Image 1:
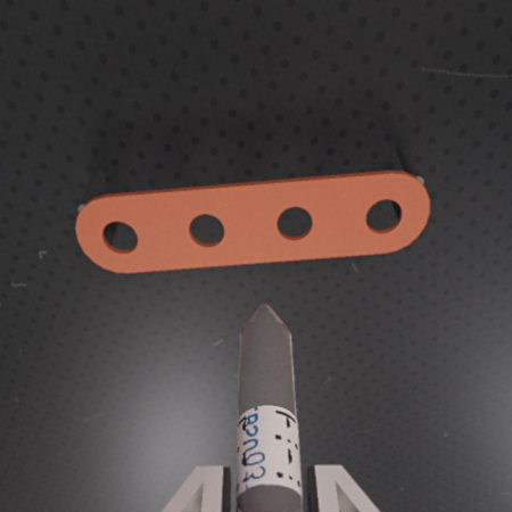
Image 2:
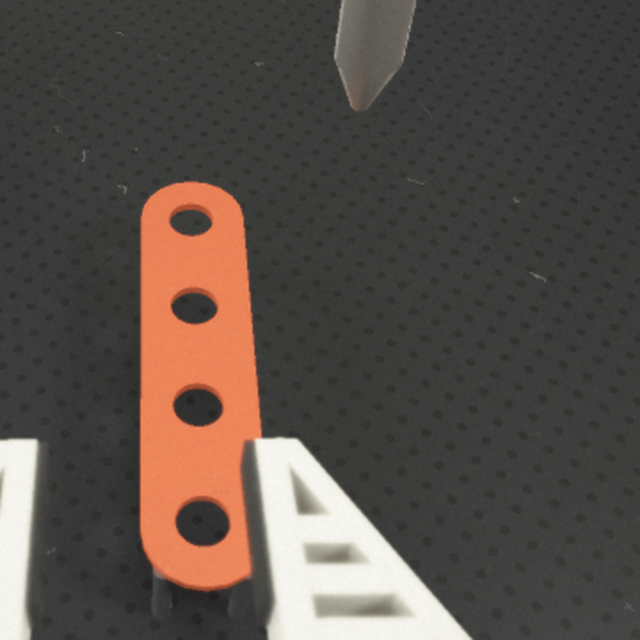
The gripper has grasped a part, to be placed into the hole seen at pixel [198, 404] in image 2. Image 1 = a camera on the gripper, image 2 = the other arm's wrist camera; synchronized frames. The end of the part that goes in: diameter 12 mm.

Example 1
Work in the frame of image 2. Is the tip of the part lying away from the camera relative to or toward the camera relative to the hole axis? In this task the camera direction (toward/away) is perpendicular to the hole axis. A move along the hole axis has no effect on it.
Away
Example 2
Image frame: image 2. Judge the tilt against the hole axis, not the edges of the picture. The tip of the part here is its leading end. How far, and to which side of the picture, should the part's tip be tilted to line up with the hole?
3° to the left
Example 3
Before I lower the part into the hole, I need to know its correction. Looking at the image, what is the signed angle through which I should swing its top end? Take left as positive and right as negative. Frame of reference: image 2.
-3°
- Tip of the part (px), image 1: [264, 308]
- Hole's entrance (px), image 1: [294, 224]
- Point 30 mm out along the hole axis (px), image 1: [299, 268]
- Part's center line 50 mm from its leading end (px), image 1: [268, 483]
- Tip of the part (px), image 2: [359, 106]
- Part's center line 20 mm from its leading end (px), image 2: [377, 8]
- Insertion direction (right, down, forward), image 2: [0.01, 0.54, 0.84]
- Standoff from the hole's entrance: 87.6 mm
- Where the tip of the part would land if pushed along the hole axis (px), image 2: [293, 371]
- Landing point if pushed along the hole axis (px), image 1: [260, 155]
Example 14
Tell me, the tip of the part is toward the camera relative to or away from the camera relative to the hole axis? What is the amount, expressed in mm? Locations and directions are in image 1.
Toward, 26.2 mm
